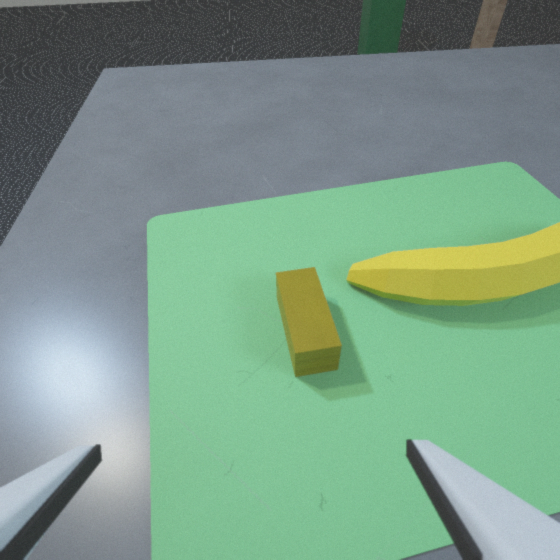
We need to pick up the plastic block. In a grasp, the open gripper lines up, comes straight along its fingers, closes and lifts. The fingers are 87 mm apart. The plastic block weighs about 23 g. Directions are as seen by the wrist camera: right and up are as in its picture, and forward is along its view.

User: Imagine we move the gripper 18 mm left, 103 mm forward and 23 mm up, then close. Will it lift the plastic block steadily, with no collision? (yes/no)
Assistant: no

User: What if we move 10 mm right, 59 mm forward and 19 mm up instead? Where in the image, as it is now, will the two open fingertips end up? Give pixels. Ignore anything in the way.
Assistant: (184, 351) and (386, 347)

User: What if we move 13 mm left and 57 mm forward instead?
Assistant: (129, 395) and (332, 392)

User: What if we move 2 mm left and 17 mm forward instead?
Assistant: (118, 430) and (383, 426)

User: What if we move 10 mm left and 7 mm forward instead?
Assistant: (80, 442) and (365, 437)

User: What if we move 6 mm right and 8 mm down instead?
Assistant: (123, 481) and (426, 476)
